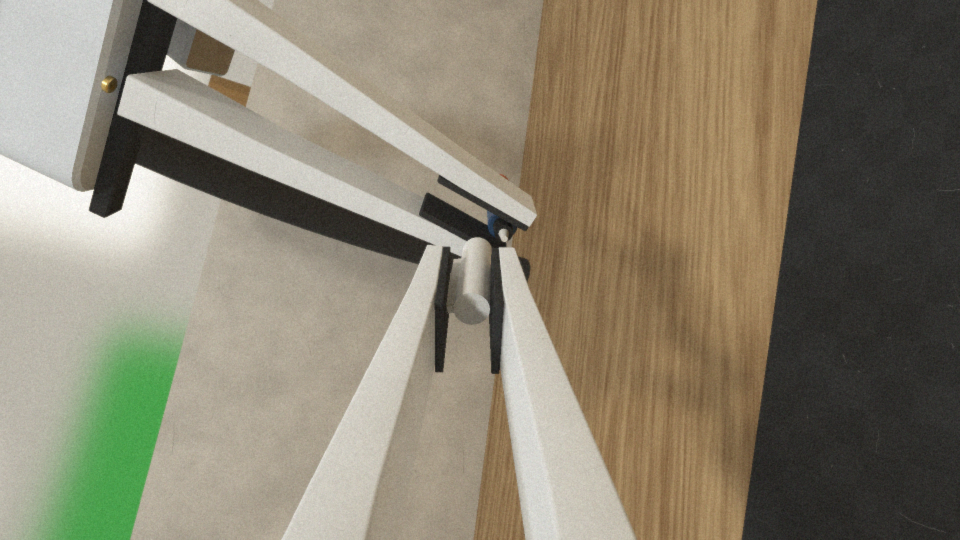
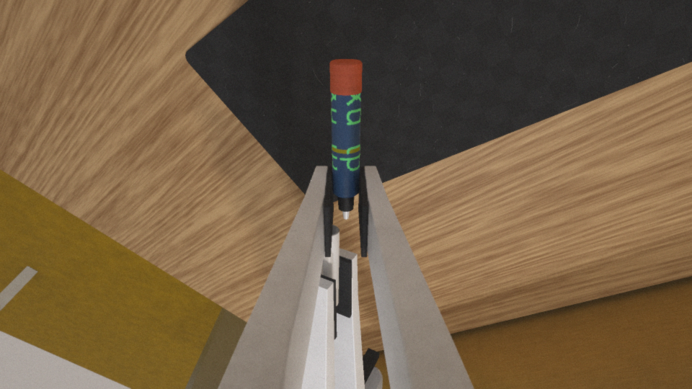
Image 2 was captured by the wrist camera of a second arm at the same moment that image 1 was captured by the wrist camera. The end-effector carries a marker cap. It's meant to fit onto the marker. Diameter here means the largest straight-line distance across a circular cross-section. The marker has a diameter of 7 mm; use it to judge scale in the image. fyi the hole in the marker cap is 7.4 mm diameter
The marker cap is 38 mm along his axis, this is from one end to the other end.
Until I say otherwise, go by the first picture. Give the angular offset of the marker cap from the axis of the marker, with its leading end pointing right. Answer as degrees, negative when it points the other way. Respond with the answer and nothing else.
2
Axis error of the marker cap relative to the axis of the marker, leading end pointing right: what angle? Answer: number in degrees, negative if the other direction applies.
2
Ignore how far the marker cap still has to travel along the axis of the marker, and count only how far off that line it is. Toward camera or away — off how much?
2.7 mm away from the camera.
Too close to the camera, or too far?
Too far.
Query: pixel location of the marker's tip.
[504, 238]
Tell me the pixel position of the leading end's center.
[477, 250]
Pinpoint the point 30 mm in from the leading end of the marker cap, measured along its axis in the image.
[473, 293]
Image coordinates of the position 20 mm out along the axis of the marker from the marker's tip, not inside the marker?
[507, 264]
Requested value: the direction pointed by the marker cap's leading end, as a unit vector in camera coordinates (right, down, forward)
[0.04, -0.43, 0.90]
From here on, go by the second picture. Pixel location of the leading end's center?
[327, 229]
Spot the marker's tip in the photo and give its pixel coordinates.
[346, 218]
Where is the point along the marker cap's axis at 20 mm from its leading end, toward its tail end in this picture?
[327, 269]
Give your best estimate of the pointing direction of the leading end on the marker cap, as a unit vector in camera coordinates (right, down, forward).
[0.02, -0.90, -0.43]
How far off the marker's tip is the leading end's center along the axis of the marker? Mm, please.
1.9 mm
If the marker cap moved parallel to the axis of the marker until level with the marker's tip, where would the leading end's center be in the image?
[327, 225]
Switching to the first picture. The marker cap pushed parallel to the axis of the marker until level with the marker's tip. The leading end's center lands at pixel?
[477, 248]
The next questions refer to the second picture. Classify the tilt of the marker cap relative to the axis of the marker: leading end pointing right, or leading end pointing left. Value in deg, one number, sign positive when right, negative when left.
1
